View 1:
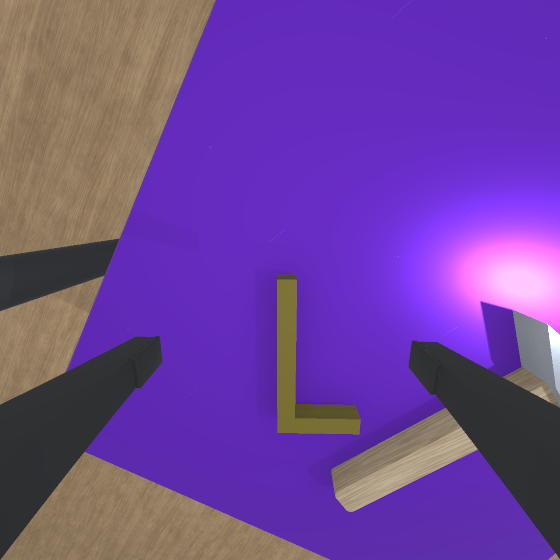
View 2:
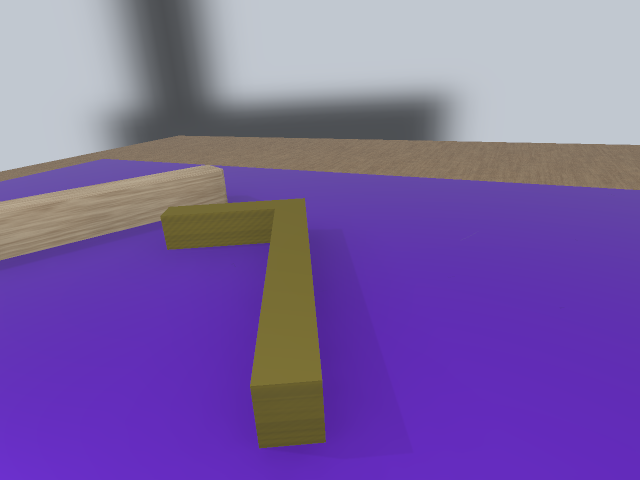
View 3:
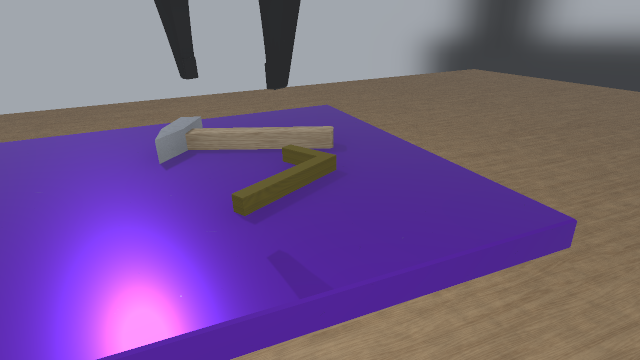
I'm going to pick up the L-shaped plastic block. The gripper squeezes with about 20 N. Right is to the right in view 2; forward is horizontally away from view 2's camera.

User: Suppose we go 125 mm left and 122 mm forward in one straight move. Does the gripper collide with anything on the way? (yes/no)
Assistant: no
